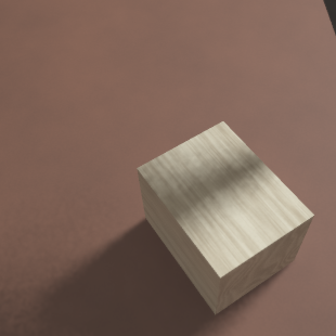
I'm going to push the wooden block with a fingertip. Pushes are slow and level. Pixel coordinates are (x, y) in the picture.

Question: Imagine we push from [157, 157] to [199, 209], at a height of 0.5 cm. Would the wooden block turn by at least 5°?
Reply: No.
